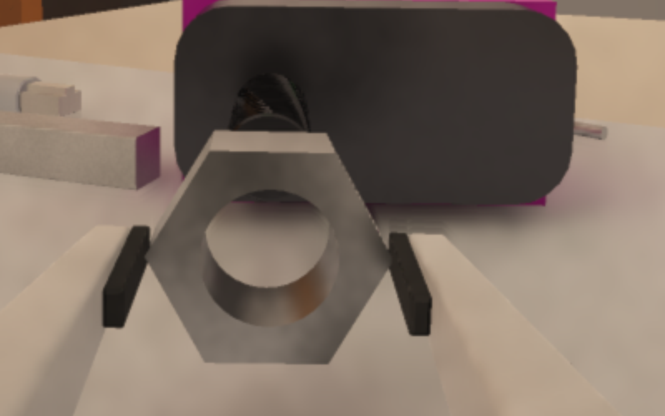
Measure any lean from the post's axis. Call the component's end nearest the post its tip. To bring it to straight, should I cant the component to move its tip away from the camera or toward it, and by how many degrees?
Tip toward the camera, 4°
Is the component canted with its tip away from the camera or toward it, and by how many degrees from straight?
Tip away from the camera, 4°
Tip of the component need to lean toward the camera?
Yes
